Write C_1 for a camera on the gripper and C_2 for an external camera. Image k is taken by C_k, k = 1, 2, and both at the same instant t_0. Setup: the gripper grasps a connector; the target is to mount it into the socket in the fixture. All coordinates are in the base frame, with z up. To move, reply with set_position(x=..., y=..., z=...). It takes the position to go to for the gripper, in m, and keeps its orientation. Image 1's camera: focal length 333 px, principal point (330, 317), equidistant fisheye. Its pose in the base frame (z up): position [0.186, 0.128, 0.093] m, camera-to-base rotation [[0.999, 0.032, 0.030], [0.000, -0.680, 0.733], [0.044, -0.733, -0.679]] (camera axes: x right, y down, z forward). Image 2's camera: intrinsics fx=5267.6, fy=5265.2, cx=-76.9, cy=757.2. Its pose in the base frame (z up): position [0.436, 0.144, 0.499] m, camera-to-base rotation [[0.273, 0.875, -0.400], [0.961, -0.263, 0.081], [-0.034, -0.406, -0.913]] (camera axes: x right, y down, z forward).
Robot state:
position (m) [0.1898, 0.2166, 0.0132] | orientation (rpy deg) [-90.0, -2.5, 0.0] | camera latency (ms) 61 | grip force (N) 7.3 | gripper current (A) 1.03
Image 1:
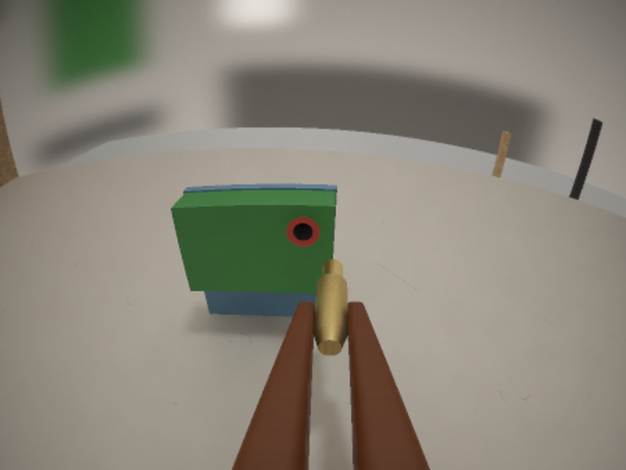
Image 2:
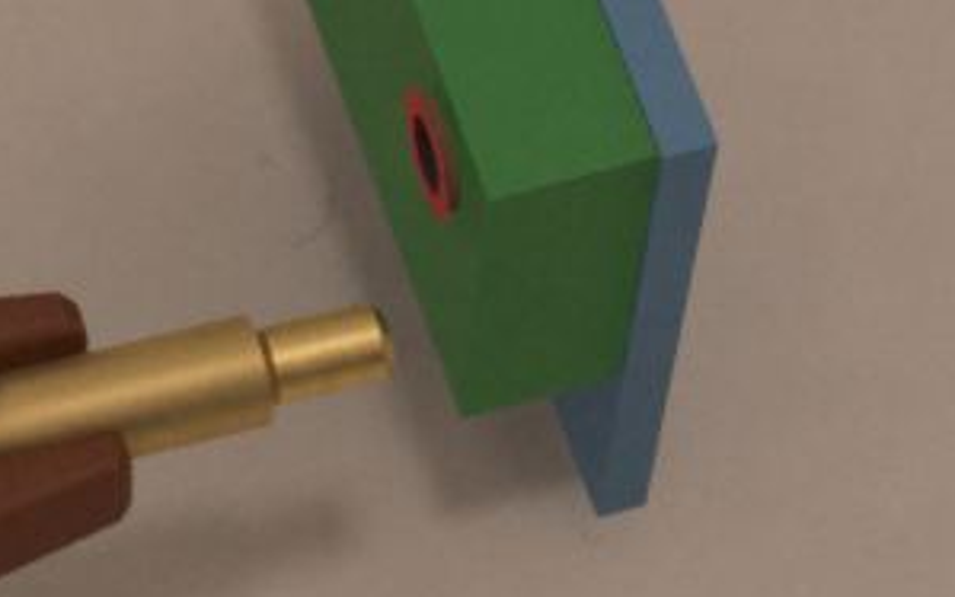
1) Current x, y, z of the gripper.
[0.1898, 0.2166, 0.0132]
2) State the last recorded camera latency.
61 ms
